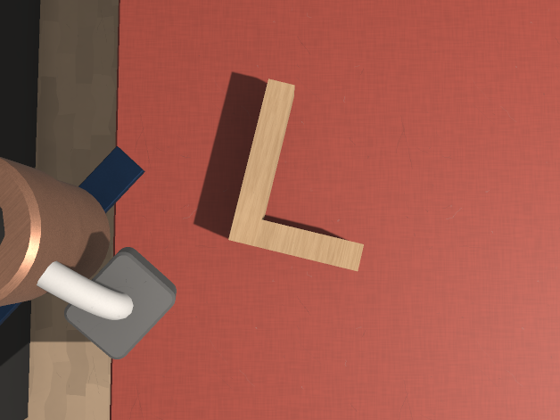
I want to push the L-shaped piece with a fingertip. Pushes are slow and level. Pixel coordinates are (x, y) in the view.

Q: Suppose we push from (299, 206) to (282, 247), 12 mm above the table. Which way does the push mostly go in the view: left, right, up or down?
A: down

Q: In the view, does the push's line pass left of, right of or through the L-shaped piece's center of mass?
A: Right of it

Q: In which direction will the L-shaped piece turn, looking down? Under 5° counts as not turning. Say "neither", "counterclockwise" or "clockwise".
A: clockwise
